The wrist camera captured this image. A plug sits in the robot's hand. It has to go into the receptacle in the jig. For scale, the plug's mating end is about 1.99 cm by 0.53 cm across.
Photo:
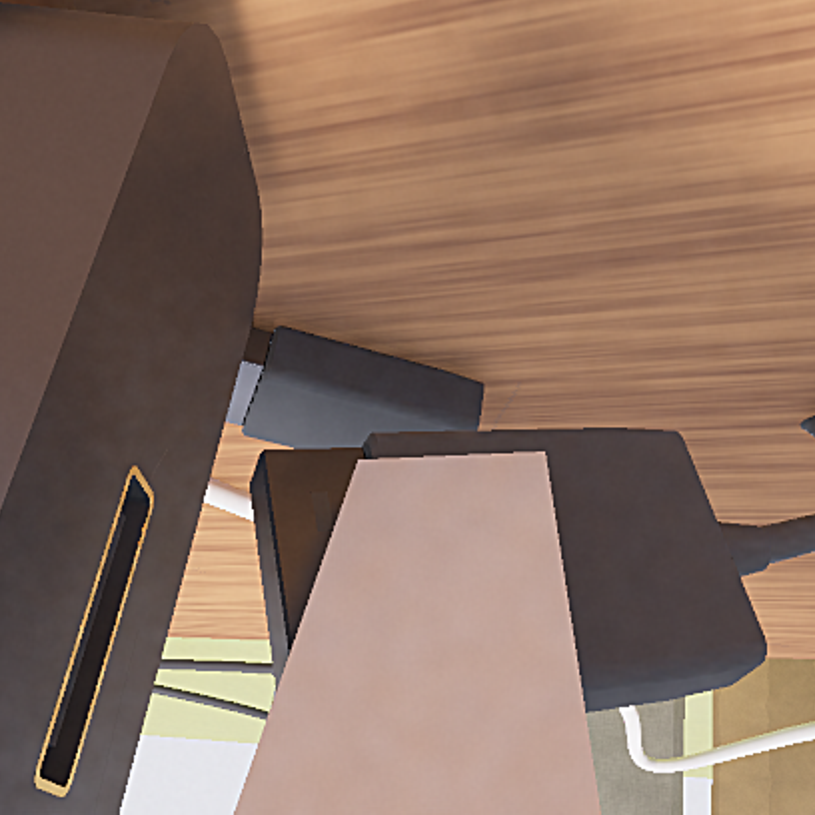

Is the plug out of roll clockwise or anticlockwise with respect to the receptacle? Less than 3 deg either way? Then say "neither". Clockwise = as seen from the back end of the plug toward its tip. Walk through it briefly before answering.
Across its tip, its midline runs from (254, 466) to (289, 728)
Matched to the receptacle, that would run from (257, 457) to (284, 734)
So it's rolled about 9° clockwise
=> Clockwise
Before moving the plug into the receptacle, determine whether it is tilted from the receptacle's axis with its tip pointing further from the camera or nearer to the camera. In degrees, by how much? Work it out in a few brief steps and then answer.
If it were straight, the plug would be seen about 79° from end-on
It's seen about 103° from end-on
Its back end leans 103 - 79 = 24° further from the camera, so its tip points nearer to the camera
=> Nearer, 24 deg
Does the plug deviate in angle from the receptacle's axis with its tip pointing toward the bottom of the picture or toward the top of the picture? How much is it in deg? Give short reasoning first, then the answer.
Tip at (270, 587)
30 mm back along its center line: (632, 558)
If it were straight, that would be at (695, 643)
The difference has a component of 86.1 px toward the top of the picture
At about 13.52 px/mm, that's 86.1 / 13.52 = 6.4 mm
Its back end leans asin(6.4 / 30) = 12° that way, so its tip points toward the bottom of the picture
=> Down, 12 deg
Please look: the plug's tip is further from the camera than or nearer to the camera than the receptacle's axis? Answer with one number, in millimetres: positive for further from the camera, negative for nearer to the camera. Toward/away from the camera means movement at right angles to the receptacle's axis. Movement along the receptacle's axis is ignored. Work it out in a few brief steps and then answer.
Tip at (270, 587), receptacle at (100, 624)
Gap along the axis ≈ 10.7 mm
Pushed straight in, it lands at (122, 567)
Its miss has a component of 10.1 px further from the camera
Scale that way ≈ 4.88 px/mm
Offset = 10.1 / 4.88 = 2.1 mm
=> 2.1
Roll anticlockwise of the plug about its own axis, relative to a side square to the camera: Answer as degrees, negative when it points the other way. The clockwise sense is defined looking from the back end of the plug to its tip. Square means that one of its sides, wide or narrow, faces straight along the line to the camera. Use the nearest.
-24
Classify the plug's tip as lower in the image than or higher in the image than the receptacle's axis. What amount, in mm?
Higher, 3.9 mm
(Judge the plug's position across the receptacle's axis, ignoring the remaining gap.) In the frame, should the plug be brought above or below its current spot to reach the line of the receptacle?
Below
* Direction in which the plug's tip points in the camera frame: [-0.92, -0.02, -0.40]
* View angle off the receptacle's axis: 71 deg
